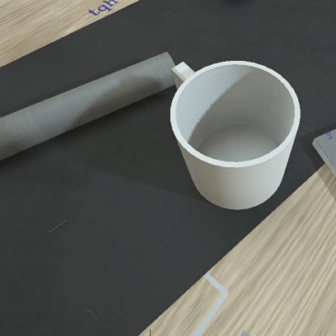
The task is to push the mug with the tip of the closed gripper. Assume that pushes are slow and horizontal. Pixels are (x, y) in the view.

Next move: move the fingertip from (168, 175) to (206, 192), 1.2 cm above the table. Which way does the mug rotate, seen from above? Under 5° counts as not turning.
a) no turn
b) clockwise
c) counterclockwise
c
